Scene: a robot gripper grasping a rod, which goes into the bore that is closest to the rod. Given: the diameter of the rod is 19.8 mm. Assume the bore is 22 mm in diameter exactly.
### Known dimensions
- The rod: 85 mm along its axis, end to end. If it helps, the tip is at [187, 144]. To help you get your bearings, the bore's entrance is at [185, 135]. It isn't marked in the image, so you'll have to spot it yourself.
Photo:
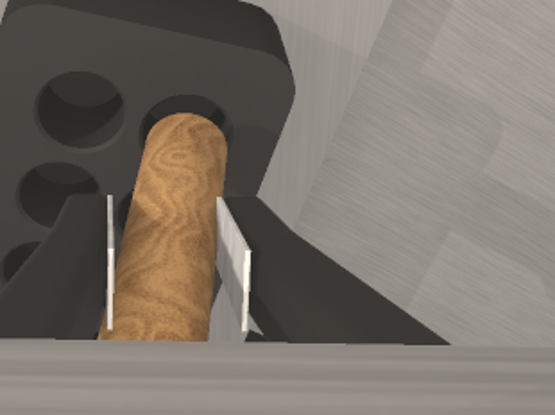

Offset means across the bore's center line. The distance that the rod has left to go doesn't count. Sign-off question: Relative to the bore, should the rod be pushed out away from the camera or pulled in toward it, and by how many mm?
Out away from the camera, 1.7 mm
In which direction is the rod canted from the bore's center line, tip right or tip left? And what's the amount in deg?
right, 8°
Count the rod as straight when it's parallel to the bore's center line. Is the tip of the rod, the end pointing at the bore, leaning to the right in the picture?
Yes
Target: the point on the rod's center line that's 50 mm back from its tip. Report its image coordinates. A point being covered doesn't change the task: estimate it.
[164, 276]
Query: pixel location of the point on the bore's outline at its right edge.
[229, 132]
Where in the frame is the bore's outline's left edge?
[142, 139]
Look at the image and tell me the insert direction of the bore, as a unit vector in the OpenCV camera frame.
[0.04, -0.54, 0.84]
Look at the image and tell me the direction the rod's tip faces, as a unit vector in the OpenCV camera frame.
[0.18, -0.54, 0.82]
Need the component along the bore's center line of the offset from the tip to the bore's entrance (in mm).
6.7 mm
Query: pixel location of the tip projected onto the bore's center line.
[187, 150]
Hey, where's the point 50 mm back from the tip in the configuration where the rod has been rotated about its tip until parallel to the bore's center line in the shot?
[198, 278]
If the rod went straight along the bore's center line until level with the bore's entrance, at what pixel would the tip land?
[185, 129]
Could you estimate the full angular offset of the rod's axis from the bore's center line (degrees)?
8°
